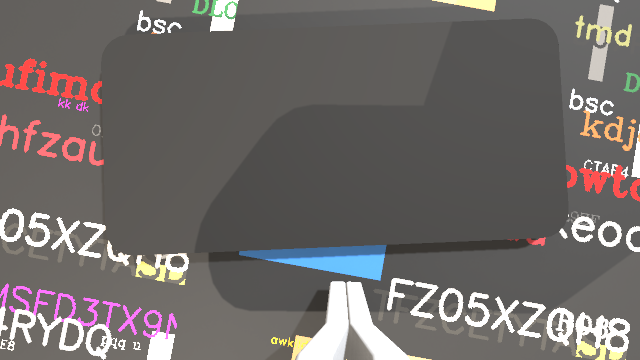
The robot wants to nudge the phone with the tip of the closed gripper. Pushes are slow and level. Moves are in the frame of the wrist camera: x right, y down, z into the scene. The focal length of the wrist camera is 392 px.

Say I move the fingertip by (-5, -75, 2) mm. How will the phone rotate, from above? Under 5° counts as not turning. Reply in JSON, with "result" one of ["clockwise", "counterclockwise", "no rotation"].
{"result": "no rotation"}

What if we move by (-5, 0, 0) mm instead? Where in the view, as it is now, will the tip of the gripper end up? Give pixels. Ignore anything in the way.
(331, 302)

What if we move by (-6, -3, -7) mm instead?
(327, 300)
